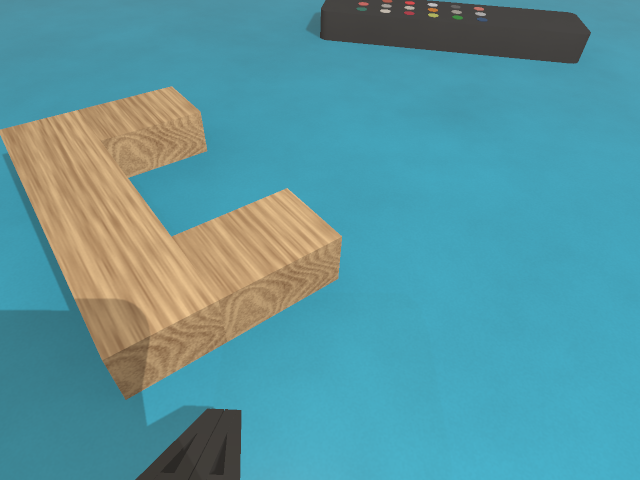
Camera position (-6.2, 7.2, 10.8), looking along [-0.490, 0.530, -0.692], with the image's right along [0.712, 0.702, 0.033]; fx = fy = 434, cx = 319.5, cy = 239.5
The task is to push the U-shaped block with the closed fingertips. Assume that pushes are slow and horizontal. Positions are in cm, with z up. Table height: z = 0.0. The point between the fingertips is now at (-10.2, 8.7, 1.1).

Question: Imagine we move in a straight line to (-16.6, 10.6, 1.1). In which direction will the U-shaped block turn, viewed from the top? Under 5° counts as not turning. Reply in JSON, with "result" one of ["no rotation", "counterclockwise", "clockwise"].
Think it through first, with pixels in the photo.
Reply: The push goes from (224, 437) to (151, 242).
In the photo, it goes mostly up.
The center of mass is at (137, 205). Projected to the push's height, it's at (136, 201).
The push's line passes through the center of mass.
Pushing up, through the center of mass, slides it with almost no turn.
Answer: {"result": "no rotation"}
